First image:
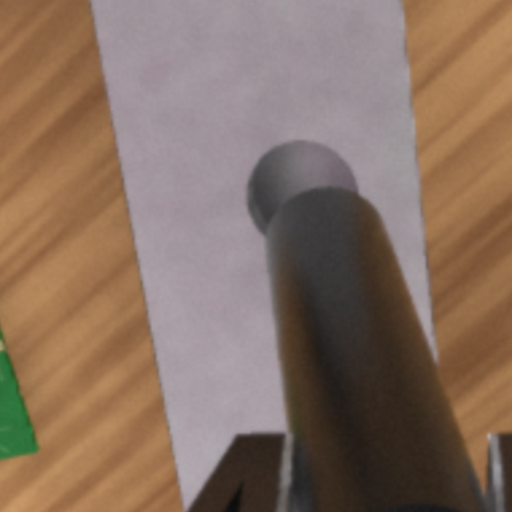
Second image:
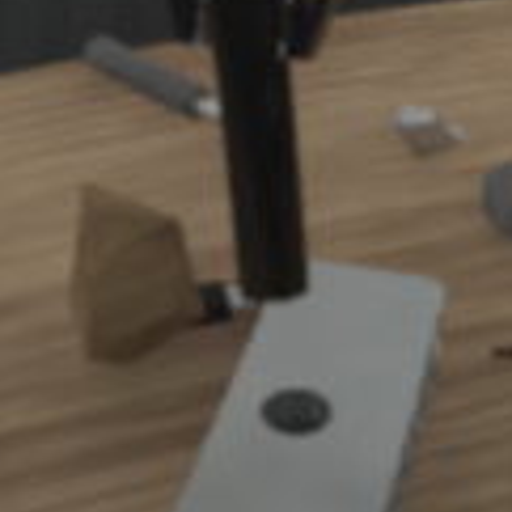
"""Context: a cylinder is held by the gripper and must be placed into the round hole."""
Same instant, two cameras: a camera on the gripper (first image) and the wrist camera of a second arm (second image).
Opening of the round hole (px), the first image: (302, 197)
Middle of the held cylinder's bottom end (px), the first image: (326, 246)
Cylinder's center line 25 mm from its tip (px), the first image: (351, 345)
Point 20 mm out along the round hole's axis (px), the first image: (291, 228)
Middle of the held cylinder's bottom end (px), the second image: (274, 288)
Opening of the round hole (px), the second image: (296, 411)
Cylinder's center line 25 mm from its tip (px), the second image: (262, 163)
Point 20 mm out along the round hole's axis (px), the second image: (296, 332)
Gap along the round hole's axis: 29.1 mm
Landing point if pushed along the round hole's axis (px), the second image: (275, 405)
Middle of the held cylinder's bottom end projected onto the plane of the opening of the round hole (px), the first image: (337, 198)
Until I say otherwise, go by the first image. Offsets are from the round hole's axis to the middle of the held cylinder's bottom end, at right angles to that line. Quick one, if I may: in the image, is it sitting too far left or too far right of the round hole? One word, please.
right
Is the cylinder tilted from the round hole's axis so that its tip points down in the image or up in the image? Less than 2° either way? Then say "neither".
Up
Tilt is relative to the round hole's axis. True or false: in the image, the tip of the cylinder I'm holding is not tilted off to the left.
False
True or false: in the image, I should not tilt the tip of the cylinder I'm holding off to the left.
True
